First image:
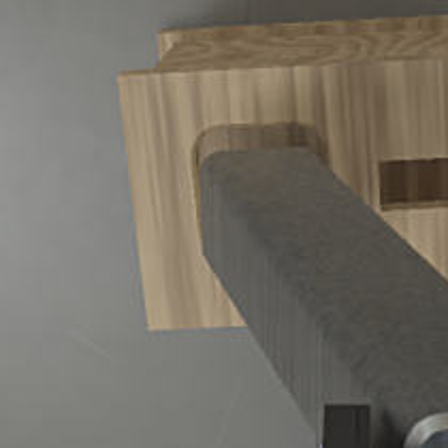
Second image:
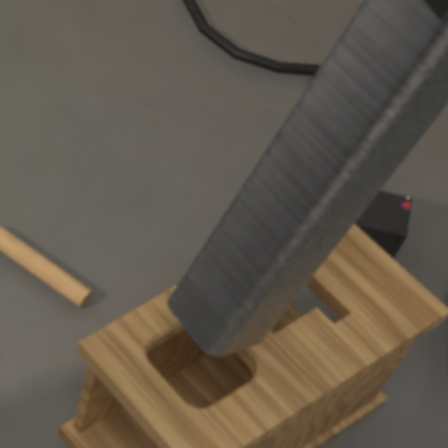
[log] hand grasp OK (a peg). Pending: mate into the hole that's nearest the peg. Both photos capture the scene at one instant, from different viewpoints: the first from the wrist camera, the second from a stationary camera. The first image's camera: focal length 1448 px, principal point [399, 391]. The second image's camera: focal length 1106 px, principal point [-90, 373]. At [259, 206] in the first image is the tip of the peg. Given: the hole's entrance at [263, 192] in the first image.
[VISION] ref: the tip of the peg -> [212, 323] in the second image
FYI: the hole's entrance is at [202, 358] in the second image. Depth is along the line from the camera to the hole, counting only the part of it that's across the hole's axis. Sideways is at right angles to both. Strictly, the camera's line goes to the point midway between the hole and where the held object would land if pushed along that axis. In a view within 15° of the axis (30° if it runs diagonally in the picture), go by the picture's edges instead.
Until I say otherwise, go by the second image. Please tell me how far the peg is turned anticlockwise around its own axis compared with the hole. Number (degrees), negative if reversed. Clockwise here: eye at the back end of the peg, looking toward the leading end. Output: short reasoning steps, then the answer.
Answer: Across its leading end, its midline runs from [191, 297] to [234, 349]
Matched to the hole, that would run from [189, 298] to [236, 349]
So it's rolled about 4° clockwise
So: -4

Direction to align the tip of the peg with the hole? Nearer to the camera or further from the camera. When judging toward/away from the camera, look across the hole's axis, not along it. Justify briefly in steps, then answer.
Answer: The second image: leading end at [212, 323], hole at [202, 358]
The first image: leading end at [259, 206], hole at [263, 192]
Let g be the gap along the axis, d the offset away from the second image's camera, and s the offset to the right in the second image
s ≈ -0.9 mm
In the second image it looks 9.1 mm out along the axis: 0.57 g + 0.82 d = 9.1
In the first image it looks 2.5 mm out along the axis: 0.27 g - 0.77 d + 0.58 s = 2.5
Solving: g = 14.4 mm, d = 1.1 mm
So: Nearer

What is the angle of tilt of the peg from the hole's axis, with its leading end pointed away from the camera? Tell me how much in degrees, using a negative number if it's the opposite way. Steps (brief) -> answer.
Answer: Leading end at [212, 323]
50 mm back along its center line: [321, 172]
If it were straight, that would be at [266, 189]
The difference has a component of 41.9 px further from the camera
At about 3.52 px/mm, that's 41.9 / 3.52 = 11.9 mm
Its back end leans asin(11.9 / 50) = 14° that way, so its leading end points nearer to the camera
So: -14

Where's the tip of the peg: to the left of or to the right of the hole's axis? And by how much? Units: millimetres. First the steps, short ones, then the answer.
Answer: Leading end at [212, 323], hole at [202, 358]
Gap along the axis ≈ 14.4 mm
Pushed straight in, it lands at [200, 354]
Its miss has a component of 3.7 px to the left
Scale that way ≈ 3.98 px/mm
Offset = 3.7 / 3.98 = 0.9 mm
So: Left, 0.9 mm

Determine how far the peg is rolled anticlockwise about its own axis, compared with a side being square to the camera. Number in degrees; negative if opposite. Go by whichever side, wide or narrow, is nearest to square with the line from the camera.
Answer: -25

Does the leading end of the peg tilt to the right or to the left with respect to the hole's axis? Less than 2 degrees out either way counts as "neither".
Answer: Left

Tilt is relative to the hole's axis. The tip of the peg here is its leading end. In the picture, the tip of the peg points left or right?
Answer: left

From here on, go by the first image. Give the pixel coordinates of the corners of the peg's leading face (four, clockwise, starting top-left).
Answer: [204, 156], [310, 151], [310, 252], [208, 260]

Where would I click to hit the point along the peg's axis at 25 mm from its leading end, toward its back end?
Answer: [295, 250]

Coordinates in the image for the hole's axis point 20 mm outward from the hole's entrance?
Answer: [254, 223]

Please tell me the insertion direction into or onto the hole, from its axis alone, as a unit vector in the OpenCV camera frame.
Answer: [-0.01, -0.38, 0.92]

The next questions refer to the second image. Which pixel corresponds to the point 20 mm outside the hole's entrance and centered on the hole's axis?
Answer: [220, 315]

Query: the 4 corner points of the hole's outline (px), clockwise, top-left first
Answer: [139, 348], [206, 308], [266, 369], [197, 412]

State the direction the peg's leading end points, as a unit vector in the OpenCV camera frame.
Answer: [-0.26, 0.61, 0.75]

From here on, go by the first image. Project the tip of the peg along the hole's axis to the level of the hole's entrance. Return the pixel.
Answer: [265, 184]

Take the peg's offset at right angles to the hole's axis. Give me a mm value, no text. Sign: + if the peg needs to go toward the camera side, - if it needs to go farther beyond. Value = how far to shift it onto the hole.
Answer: -1.4

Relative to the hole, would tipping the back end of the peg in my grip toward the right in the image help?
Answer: No

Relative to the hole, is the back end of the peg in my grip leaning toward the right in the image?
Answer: Yes
